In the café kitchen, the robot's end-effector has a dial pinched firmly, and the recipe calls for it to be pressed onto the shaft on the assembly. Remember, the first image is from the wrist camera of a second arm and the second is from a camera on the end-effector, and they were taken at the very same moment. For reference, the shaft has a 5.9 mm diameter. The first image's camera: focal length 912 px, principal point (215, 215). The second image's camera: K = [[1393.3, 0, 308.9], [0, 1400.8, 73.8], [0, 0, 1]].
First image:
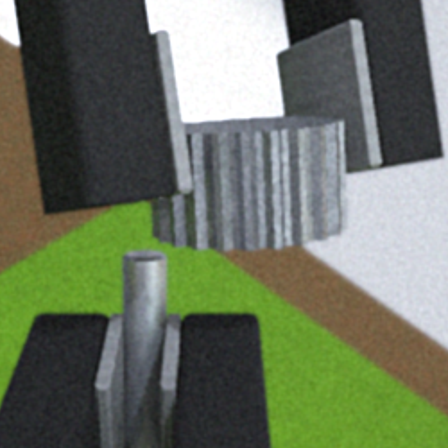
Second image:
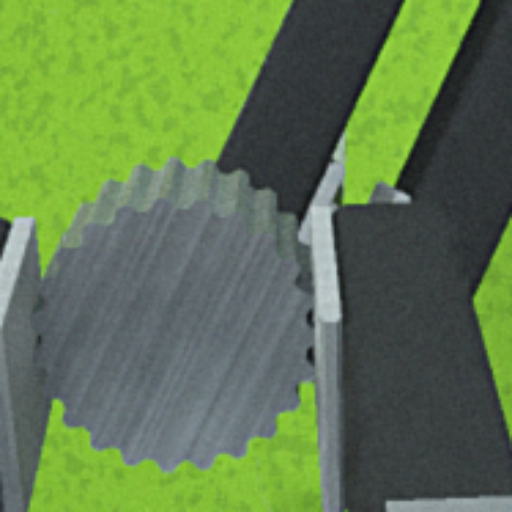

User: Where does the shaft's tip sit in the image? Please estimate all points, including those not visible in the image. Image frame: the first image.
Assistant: (144, 253)
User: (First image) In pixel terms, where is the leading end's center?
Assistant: (249, 229)
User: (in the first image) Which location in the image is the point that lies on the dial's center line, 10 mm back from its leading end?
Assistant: (246, 151)
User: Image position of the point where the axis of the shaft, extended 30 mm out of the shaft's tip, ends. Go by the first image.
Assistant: (141, 21)
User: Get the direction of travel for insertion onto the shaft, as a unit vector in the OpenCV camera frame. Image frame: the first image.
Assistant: [0.00, 0.99, 0.15]
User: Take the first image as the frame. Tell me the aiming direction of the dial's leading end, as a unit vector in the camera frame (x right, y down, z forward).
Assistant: [0.05, 0.98, 0.18]
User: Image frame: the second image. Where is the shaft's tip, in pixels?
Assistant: (301, 358)
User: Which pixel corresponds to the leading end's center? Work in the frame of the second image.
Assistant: (184, 283)
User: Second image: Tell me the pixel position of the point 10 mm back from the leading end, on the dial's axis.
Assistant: (177, 322)
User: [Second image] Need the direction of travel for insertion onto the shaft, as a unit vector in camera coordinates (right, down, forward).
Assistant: [0.04, -0.20, 0.98]
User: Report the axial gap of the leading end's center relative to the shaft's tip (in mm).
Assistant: 4 mm
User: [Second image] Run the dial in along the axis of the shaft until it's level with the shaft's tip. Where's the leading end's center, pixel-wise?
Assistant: (189, 270)
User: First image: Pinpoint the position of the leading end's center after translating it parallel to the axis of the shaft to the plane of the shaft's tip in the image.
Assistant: (249, 258)
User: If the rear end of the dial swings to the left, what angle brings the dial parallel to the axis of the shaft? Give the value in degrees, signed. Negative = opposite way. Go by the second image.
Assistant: 3
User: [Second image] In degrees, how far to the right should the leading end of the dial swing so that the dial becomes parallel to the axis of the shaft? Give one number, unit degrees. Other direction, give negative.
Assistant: 3
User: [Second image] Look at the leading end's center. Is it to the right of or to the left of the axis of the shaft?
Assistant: Left
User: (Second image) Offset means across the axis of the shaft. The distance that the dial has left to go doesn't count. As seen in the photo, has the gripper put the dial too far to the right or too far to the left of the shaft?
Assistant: It has put it too far to the left.
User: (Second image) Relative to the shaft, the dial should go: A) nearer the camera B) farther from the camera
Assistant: B
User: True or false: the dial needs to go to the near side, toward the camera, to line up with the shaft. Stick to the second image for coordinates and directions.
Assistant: False
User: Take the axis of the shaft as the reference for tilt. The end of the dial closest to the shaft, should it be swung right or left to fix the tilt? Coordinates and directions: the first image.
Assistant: It should be swung left.
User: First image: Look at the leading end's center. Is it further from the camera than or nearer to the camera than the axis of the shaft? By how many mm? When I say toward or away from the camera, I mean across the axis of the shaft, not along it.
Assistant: Nearer, 4 mm
